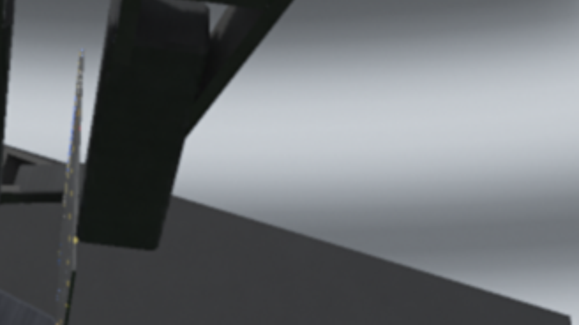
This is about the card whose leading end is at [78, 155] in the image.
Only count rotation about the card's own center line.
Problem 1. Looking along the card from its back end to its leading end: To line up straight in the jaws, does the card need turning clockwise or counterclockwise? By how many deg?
counterclockwise, 14°
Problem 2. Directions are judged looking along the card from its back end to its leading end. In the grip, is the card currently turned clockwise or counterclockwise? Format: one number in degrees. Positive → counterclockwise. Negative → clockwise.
-14
